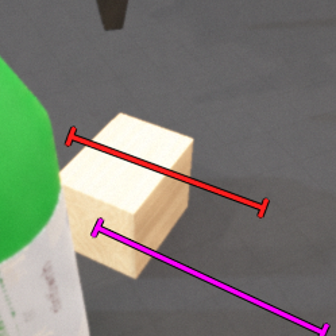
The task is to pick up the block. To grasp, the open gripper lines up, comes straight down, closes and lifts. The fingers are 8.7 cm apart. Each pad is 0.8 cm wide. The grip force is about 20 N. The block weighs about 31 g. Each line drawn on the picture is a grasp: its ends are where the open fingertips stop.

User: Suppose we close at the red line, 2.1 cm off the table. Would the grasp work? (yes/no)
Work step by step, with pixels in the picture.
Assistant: Open fingertips: [70, 136] and [263, 208]
Way in: clear.
The fingers overlap it by 1.6 cm from their tips.
Width at the pads: 3.2 cm
Once gripped, the pads press on it head-on.
Weight: about 31 g
Center of mass: [127, 194], 1.7 cm horizontally from the middle of where it's gripped
The pads can hold that.
Answer: yes
